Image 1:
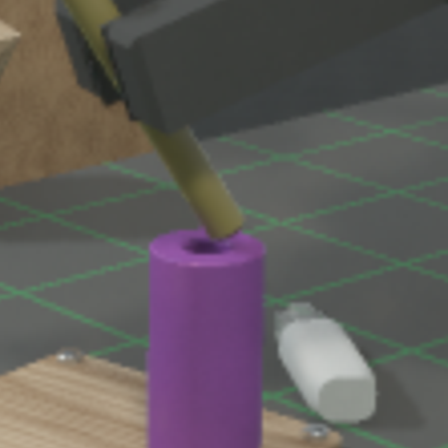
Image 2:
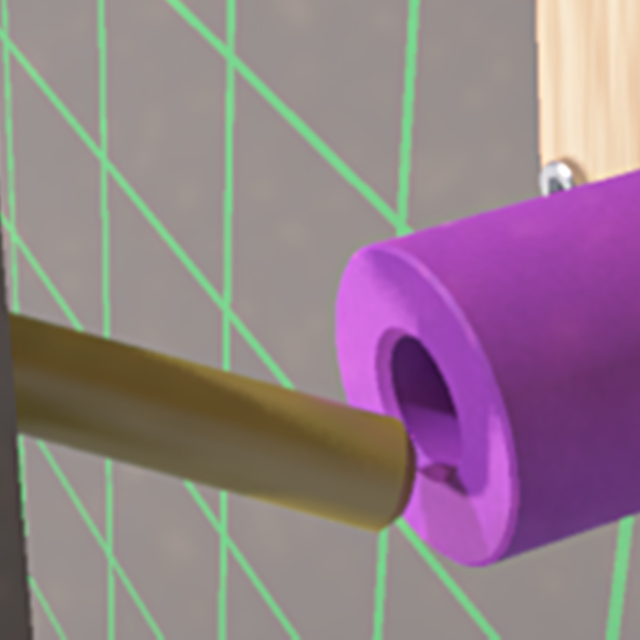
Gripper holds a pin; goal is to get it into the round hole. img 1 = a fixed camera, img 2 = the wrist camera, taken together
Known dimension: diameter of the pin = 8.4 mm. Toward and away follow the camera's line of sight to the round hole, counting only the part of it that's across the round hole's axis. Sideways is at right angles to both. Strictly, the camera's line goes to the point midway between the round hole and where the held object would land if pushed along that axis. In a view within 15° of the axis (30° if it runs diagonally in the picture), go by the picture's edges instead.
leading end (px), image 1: (230, 233)
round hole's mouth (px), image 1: (207, 245)
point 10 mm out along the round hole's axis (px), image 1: (207, 199)
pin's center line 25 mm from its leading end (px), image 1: (169, 134)
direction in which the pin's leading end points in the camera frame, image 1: [0.51, 0.82, 0.24]
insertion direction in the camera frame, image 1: [0.00, 0.97, 0.24]
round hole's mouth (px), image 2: (416, 404)
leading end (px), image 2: (403, 479)
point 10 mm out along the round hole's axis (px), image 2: (299, 441)
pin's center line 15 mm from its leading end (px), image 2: (208, 425)
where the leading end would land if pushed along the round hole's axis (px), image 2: (438, 468)
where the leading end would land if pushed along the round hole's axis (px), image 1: (229, 246)
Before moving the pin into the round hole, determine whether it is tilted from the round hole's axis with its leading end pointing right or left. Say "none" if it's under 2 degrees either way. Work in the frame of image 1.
right
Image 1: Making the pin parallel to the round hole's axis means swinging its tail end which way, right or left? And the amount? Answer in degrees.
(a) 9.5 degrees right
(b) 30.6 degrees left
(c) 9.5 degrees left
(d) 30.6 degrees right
d
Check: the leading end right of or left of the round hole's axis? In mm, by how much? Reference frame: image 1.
5 mm right
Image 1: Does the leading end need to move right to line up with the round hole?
no
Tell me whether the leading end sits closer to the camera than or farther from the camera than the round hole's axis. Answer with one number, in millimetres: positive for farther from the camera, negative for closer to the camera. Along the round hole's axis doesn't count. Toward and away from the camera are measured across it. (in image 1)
0
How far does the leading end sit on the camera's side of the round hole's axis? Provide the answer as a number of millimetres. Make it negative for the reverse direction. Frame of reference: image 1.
0
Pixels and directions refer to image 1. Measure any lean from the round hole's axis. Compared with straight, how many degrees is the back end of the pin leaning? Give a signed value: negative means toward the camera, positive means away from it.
-4.5°
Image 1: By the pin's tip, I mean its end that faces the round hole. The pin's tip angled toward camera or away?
away
